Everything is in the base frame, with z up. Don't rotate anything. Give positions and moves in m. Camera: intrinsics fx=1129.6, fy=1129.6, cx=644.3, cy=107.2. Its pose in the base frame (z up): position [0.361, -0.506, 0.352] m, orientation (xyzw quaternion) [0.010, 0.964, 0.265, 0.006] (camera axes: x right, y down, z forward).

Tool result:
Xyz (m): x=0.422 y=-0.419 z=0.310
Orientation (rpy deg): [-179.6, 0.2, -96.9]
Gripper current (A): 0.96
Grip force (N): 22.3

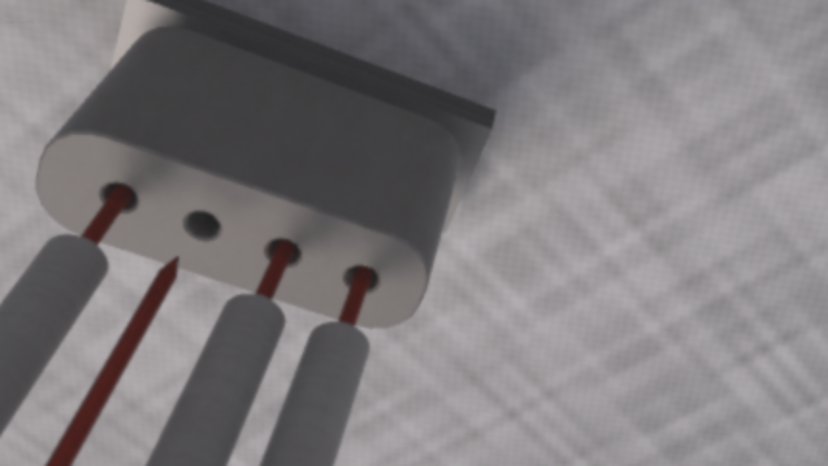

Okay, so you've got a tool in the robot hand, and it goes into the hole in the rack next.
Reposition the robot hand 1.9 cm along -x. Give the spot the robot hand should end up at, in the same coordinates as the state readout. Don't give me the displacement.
x=0.403 y=-0.419 z=0.310
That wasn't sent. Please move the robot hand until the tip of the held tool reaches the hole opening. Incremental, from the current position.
x=-0.001 y=0.000 z=-0.007
